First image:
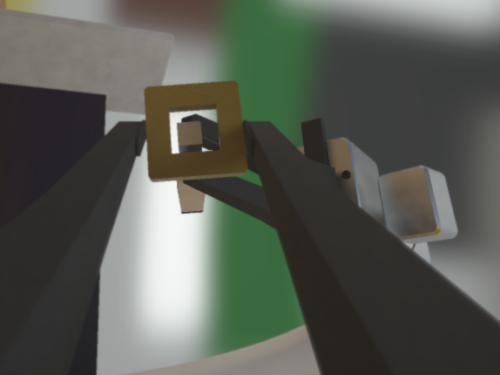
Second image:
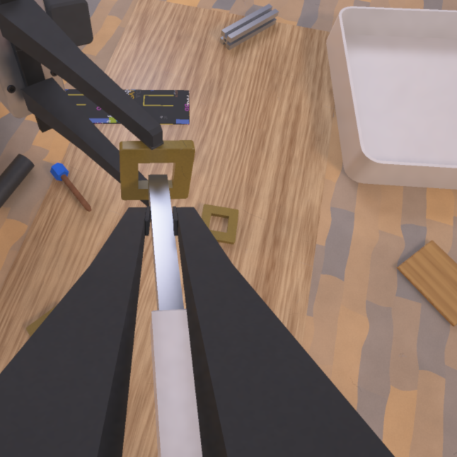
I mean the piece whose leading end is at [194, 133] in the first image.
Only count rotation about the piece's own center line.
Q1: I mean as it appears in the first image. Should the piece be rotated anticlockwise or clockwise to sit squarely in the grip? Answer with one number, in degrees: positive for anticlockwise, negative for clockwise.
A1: -4
